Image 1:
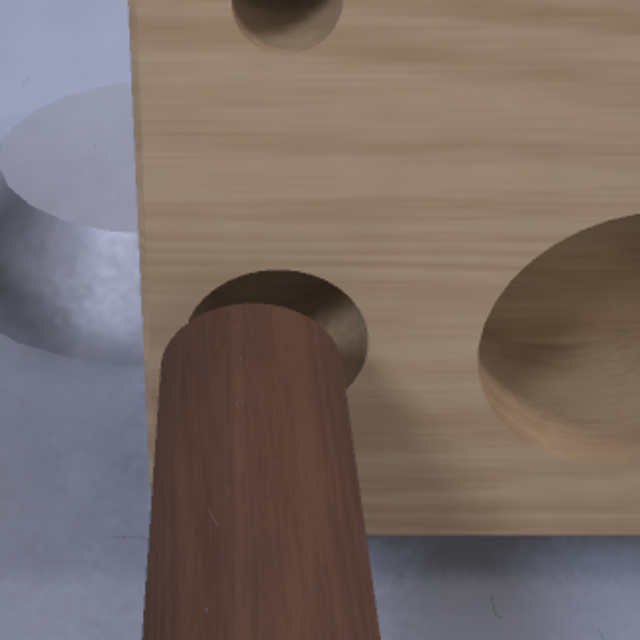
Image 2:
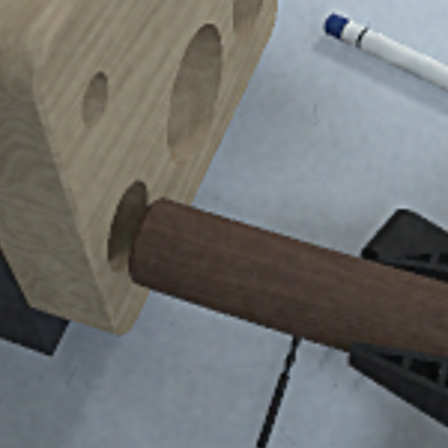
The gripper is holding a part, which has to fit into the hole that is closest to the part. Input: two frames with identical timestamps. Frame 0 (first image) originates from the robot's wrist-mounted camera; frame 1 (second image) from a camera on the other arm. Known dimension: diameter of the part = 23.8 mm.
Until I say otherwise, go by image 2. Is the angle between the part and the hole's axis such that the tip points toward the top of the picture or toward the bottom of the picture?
Up

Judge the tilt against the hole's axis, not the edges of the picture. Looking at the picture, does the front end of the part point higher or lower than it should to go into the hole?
higher

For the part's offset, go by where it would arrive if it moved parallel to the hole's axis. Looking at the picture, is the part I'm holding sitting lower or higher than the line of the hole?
lower

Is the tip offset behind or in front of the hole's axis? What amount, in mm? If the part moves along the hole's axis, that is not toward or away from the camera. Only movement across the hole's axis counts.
4 mm in front

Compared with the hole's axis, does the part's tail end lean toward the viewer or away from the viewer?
Away

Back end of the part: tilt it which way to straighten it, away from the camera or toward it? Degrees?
Toward the camera, 3.9°
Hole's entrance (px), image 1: (275, 346)
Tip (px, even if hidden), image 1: (250, 364)
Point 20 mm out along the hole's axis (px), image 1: (283, 450)
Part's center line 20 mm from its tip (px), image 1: (255, 486)
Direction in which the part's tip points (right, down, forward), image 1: [0.00, -0.55, 0.84]
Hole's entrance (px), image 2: (128, 226)
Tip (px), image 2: (144, 239)
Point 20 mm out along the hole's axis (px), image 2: (198, 246)
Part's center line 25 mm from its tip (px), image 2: (234, 268)
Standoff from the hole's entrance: 6 mm
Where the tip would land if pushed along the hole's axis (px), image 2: (121, 233)
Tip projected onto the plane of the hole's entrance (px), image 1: (249, 333)

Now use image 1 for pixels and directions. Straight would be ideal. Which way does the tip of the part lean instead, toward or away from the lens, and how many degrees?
Toward the lens, 4.6°
